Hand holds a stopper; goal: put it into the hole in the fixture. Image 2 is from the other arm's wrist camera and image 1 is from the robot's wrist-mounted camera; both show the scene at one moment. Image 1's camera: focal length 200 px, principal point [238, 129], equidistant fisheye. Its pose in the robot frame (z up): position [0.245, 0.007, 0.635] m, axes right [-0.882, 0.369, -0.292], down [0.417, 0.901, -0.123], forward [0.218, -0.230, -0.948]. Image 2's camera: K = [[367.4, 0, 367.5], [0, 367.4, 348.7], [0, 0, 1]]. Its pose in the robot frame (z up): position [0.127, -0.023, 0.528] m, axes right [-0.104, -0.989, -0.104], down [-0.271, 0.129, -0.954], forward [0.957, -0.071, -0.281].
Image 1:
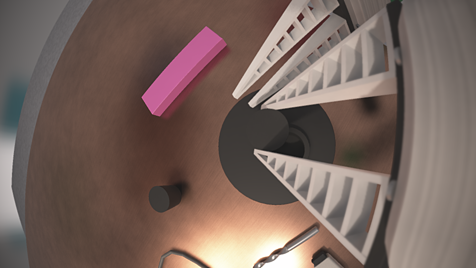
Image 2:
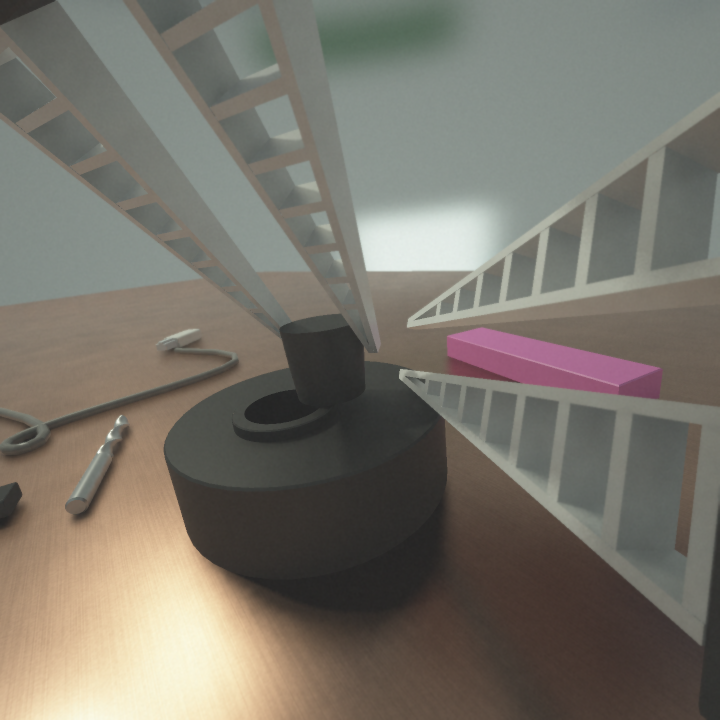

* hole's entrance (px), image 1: [287, 149]
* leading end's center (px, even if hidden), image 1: [272, 133]
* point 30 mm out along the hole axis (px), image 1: [284, 148]
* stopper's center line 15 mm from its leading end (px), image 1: [269, 131]
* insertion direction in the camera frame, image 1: [0.29, 0.12, 0.95]
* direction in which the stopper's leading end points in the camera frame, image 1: [0.29, 0.10, 0.95]
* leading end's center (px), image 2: [332, 391]
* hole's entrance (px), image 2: [285, 405]
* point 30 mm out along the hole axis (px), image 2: [270, 323]
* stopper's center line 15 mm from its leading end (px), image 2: [326, 353]
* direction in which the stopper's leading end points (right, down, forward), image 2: [0.12, 0.95, 0.27]
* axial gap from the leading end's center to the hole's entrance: 0.4 mm
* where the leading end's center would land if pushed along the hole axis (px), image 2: [332, 392]
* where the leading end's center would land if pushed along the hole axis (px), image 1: [272, 133]
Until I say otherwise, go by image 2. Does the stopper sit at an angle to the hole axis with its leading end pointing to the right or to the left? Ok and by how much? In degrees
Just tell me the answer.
1° right
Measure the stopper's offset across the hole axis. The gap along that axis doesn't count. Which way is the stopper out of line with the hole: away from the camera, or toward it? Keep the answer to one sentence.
It is out of line away from the camera.
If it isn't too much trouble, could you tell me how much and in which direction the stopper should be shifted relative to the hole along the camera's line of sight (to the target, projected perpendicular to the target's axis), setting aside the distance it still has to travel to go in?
3.5 mm toward the camera
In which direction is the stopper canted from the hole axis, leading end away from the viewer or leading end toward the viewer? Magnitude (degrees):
1° toward
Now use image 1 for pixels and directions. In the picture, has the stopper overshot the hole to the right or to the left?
It has overshot to the left.
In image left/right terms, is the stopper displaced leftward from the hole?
Yes
